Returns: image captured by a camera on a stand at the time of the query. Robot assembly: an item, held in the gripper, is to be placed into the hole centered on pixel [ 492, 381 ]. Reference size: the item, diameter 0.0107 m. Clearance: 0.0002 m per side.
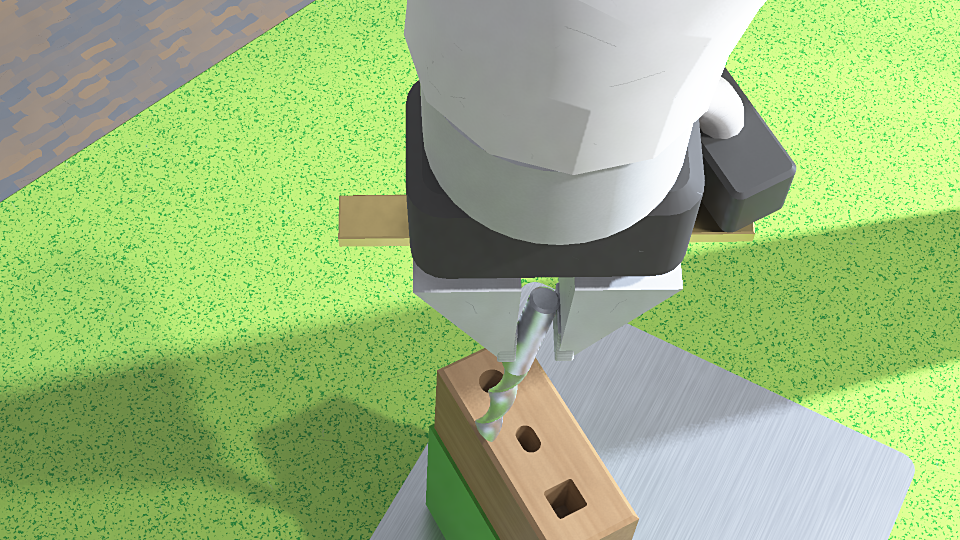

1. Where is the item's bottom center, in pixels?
(485, 431)
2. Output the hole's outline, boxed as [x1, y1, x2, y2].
[479, 369, 506, 393]
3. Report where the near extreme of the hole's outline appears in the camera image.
(491, 393)
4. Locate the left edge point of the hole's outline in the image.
(479, 380)
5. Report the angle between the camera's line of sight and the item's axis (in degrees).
27
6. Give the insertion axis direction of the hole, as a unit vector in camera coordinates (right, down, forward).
[-0.05, 0.52, 0.85]
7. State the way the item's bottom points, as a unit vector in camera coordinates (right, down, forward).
[-0.19, 0.51, 0.84]
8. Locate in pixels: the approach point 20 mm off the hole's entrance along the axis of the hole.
(495, 358)
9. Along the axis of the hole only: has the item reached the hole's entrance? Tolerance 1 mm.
No
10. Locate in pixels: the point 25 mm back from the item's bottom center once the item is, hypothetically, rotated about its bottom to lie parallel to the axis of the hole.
(488, 402)
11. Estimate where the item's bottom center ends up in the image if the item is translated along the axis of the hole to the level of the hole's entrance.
(484, 437)
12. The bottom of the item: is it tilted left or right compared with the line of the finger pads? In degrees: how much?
10° left
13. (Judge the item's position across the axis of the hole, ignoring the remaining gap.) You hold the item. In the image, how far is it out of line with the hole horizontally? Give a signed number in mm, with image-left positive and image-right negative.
+0.7 mm
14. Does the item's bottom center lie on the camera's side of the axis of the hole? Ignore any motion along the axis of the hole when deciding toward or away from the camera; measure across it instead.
Yes
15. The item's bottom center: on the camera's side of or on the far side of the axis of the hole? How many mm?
25.3 mm to the camera's side
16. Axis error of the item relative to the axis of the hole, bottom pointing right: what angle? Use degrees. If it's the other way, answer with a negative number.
-8
